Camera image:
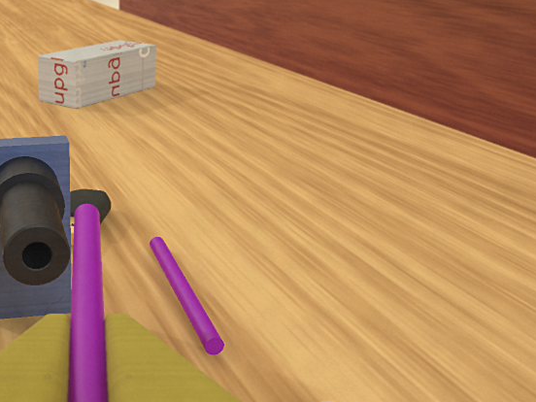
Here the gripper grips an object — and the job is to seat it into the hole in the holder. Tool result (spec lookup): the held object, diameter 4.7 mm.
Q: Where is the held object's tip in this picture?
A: (86, 215)
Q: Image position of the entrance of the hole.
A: (37, 256)
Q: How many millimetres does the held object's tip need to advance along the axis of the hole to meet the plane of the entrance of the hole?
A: 4.1 mm
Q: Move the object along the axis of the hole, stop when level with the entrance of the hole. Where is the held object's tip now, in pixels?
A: (83, 206)
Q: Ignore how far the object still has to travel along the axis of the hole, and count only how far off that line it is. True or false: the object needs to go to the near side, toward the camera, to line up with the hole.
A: False
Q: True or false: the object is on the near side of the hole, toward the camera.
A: True
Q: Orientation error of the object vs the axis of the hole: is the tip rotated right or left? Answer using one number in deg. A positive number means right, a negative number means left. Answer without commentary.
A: 9
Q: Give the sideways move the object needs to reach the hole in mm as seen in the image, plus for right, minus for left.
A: -11.4 mm
